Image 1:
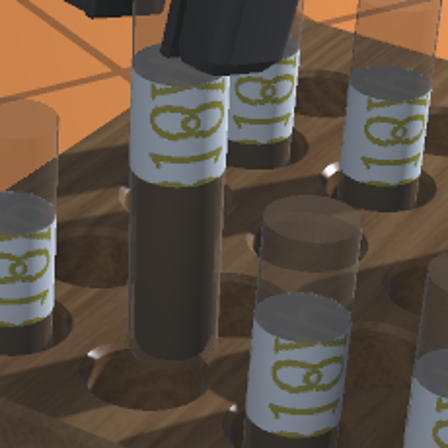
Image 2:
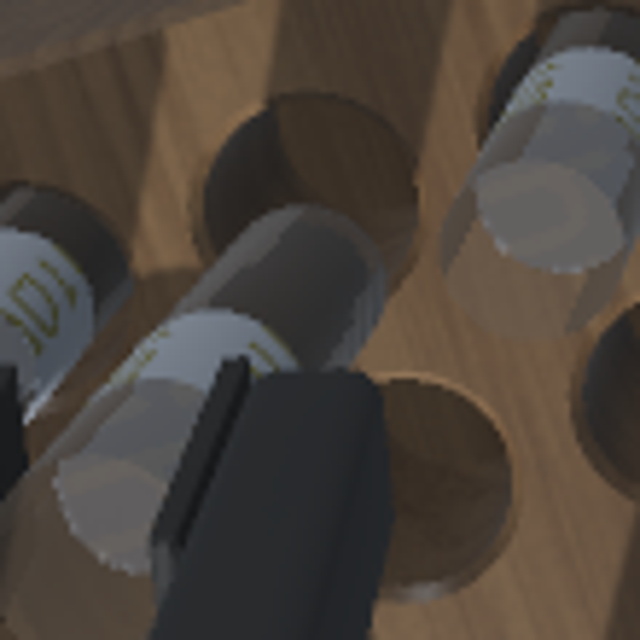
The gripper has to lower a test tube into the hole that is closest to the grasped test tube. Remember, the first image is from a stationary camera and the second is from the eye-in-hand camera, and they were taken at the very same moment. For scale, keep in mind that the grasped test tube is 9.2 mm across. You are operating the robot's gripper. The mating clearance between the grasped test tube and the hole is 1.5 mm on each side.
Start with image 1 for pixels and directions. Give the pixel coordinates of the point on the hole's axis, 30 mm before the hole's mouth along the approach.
(161,105)
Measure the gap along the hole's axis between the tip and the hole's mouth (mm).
1.6 mm
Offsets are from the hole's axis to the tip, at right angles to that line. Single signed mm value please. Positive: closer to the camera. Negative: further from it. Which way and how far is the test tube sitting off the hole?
-2.7
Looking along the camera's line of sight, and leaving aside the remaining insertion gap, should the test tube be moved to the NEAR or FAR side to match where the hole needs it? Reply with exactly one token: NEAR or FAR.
NEAR
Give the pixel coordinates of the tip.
(172,347)
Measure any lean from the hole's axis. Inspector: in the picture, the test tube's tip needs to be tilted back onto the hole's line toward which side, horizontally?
Left
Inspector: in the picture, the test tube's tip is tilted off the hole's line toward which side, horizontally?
Right
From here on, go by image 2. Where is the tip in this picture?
(308,282)
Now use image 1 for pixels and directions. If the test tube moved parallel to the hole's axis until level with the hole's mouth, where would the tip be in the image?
(171,361)
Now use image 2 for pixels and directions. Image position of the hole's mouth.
(308,209)
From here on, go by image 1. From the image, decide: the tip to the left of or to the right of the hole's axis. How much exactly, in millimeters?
Right, 2.5 mm
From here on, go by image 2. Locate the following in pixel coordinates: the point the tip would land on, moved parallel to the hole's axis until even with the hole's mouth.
(314,273)
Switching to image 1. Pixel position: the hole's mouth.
(145,373)
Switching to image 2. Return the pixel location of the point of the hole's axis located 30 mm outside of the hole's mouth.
(171,400)
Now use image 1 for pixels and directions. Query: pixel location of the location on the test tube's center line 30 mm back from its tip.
(180,83)
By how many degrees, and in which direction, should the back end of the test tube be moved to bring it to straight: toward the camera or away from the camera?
2°, away from the camera
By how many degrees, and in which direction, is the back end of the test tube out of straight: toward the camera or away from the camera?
2°, toward the camera
